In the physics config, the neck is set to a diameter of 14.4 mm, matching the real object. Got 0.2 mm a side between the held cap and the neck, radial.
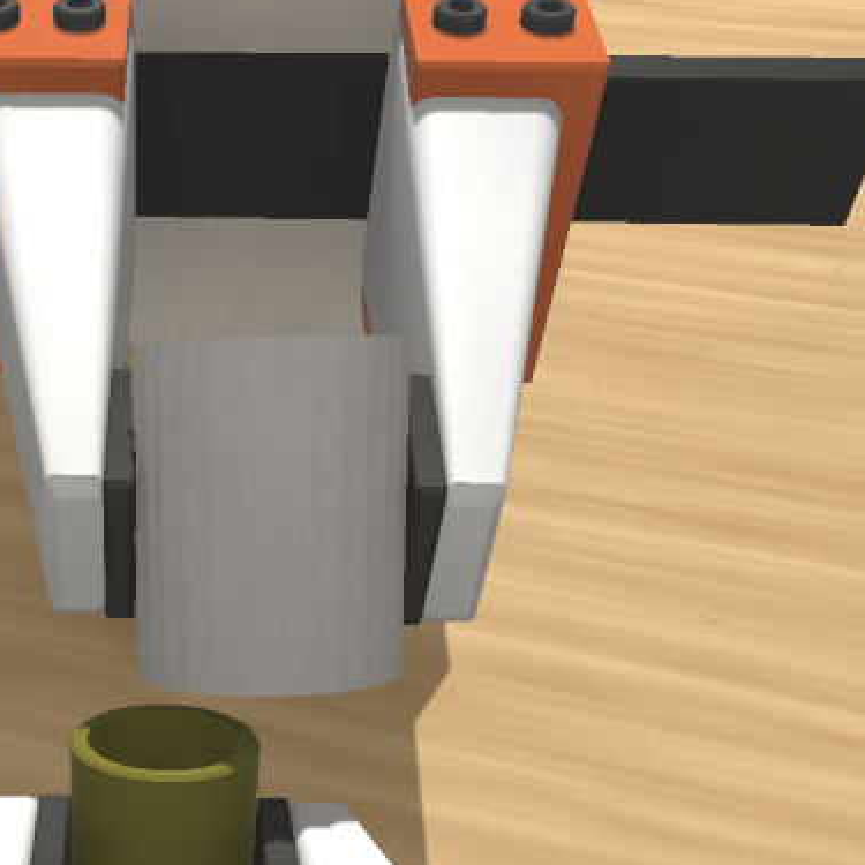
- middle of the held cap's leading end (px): (268,673)
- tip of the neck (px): (165,738)
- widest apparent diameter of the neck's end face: 190 px
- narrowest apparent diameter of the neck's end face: 74 px
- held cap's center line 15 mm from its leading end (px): (269,479)
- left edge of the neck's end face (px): (70,734)
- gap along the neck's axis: 2 mm
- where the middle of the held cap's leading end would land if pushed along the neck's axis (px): (267,698)
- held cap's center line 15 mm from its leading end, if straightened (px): (280,485)
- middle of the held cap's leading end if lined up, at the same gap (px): (165,711)
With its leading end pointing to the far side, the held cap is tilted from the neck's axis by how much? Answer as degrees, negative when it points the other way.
-11
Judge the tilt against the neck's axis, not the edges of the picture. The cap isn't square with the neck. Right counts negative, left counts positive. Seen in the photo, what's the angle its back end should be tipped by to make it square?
-3°
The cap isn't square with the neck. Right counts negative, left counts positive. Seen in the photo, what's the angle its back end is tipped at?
3°
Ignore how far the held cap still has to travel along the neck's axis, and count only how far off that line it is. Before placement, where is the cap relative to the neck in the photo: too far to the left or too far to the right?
It's too far to the right.
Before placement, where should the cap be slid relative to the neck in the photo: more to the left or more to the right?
It should be slid more to the left.
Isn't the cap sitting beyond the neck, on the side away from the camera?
Yes
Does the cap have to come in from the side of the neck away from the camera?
Yes
